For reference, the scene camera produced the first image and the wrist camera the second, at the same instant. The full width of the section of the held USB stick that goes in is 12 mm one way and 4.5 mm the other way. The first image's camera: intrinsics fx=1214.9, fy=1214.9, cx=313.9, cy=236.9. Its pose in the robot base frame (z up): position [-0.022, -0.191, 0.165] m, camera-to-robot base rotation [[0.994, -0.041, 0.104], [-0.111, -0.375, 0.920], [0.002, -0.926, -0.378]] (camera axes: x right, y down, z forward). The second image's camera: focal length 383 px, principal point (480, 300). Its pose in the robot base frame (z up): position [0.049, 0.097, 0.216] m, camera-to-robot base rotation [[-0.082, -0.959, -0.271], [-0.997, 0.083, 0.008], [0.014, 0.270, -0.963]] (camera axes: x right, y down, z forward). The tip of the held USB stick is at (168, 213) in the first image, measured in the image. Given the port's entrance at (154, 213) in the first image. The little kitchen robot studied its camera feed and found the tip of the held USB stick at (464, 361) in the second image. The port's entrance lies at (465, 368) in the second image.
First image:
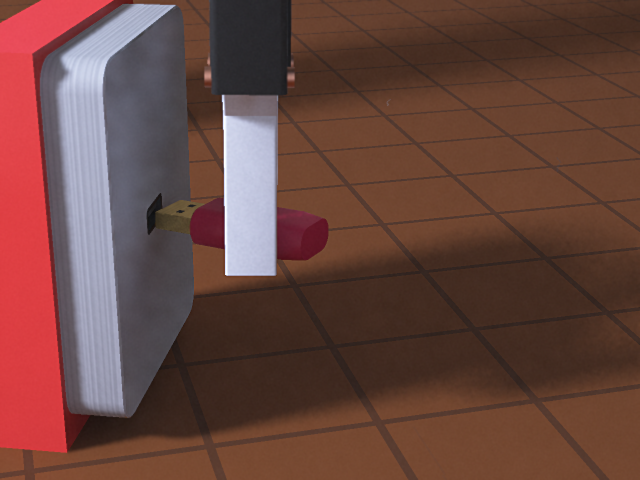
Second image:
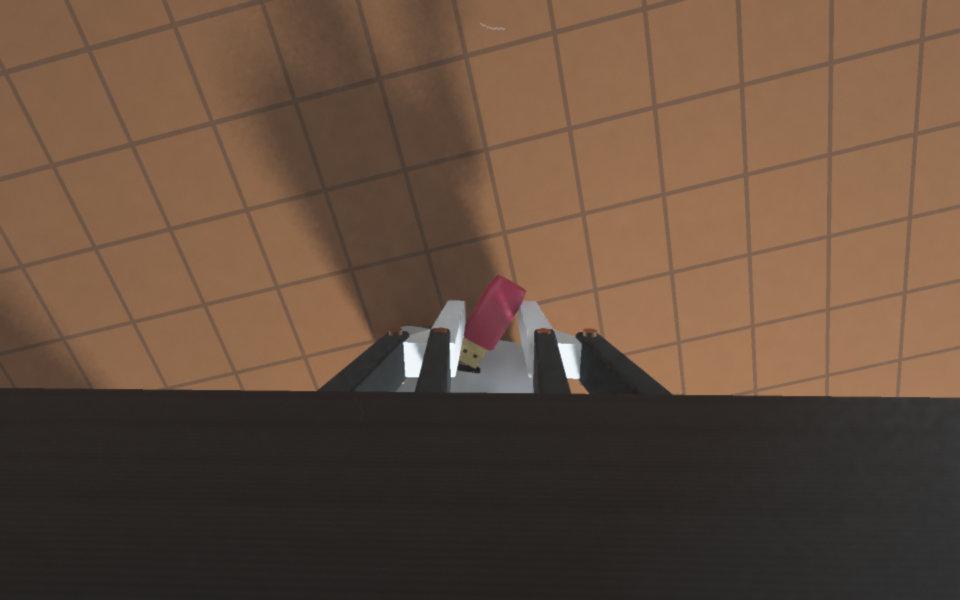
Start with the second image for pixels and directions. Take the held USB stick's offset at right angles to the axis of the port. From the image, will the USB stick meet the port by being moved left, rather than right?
No

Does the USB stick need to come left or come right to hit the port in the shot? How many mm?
Right, 0.9 mm

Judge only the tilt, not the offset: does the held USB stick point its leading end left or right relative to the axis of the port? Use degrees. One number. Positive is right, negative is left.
-19.4

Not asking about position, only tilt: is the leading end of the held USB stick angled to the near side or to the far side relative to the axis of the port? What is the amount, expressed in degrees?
far side, 0.5°

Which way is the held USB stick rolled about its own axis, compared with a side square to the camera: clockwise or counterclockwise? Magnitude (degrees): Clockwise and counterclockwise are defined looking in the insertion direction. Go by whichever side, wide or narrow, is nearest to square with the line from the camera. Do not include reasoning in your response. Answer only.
counterclockwise, 9.3°

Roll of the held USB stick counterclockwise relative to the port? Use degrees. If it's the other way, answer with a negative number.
-2.5
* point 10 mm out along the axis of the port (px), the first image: (191, 215)
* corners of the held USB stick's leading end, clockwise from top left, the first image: (154, 212), (180, 199), (181, 215), (155, 228)
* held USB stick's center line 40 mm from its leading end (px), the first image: (302, 237)
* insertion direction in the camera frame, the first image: [-0.99, -0.06, 0.13]
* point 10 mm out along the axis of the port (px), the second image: (468, 348)
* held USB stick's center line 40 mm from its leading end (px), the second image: (507, 289)
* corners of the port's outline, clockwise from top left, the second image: (452, 363), (478, 367), (478, 372), (451, 368)
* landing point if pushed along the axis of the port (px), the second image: (463, 367)
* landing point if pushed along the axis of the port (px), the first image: (155, 213)
